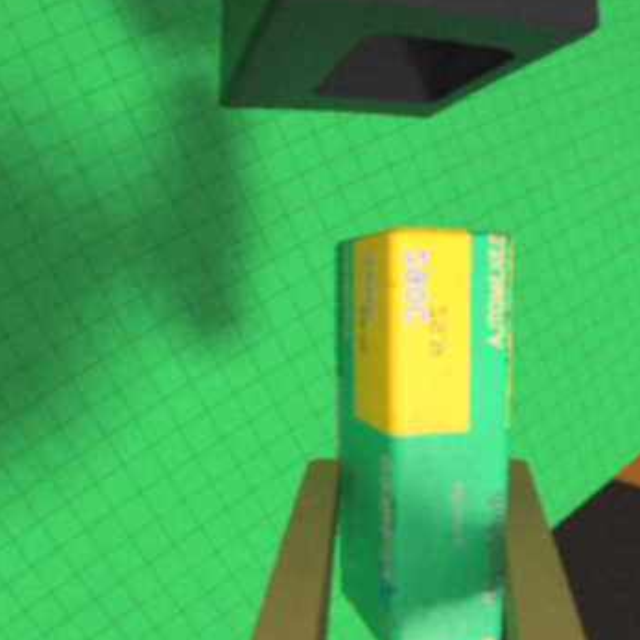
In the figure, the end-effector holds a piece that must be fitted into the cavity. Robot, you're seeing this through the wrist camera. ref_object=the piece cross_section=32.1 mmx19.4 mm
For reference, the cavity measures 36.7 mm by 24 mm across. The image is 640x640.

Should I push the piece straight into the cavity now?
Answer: Yes. It's lined up and straight, so guide it straight in.
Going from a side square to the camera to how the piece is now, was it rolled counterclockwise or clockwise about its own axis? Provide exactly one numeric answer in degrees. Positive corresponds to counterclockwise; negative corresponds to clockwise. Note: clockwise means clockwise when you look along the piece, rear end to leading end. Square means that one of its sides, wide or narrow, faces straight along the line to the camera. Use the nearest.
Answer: -21
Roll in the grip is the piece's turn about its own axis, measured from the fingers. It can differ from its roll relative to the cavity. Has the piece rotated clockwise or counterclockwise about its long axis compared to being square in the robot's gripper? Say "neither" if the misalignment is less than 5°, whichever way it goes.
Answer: clockwise
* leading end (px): (415, 236)
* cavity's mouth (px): (405, 73)
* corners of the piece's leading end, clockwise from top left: (337, 241), (394, 227), (508, 232), (431, 243)
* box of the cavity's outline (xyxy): [308, 31, 526, 105]
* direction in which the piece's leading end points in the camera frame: [0.00, -0.98, -0.22]
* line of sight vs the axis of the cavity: 73°
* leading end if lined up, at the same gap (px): (405, 236)
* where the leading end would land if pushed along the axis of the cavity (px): (415, 74)
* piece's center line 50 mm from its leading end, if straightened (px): (415, 535)
